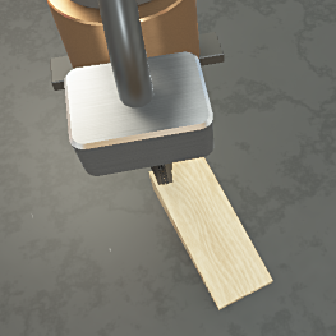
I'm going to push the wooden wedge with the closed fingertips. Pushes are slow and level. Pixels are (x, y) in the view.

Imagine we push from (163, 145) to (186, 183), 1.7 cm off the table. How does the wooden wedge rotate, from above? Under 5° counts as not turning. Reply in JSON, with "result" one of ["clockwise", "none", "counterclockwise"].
{"result": "none"}
